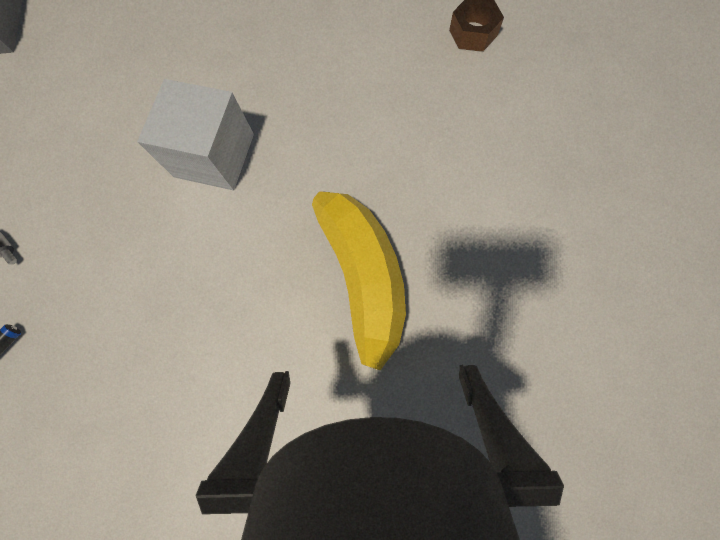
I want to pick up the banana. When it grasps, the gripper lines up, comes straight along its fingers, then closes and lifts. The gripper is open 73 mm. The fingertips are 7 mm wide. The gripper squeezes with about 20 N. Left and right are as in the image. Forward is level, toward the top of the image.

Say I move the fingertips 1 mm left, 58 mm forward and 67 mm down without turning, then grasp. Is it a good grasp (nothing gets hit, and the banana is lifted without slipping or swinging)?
Yes
